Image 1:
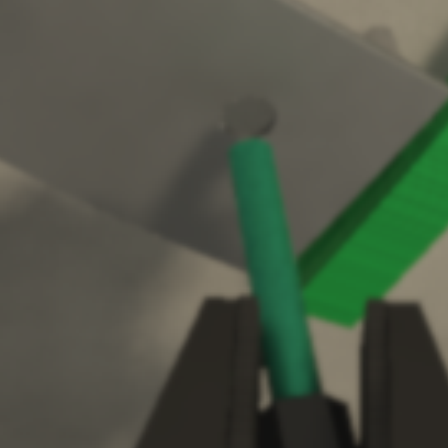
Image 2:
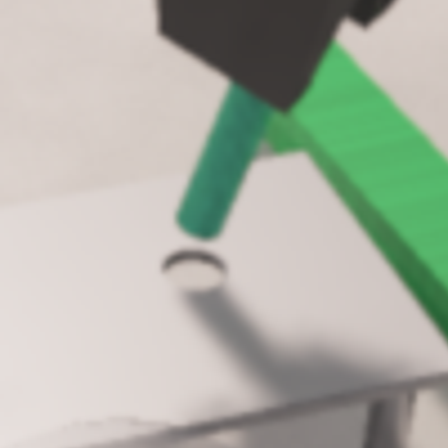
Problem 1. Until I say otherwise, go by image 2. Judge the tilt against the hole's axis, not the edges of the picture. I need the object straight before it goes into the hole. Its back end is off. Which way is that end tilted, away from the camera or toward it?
Toward the camera.
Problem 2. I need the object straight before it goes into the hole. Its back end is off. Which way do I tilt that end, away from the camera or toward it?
Away from the camera.
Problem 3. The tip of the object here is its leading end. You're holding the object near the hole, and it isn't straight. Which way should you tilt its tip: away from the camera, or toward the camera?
toward
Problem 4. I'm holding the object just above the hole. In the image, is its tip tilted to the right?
No
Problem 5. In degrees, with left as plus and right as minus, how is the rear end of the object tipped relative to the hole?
-14.6°
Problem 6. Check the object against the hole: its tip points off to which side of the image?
Left
